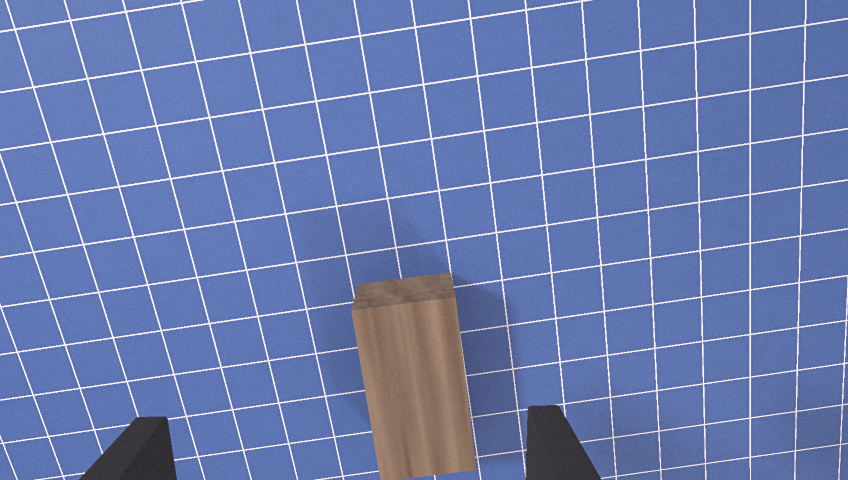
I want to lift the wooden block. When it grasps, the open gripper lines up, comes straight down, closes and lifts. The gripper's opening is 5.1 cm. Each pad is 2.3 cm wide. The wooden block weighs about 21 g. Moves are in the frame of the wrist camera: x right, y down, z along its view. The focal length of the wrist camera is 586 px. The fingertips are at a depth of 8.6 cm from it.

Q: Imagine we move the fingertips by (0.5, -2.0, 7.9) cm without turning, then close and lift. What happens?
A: It's held firmly, and lifts cleanly.
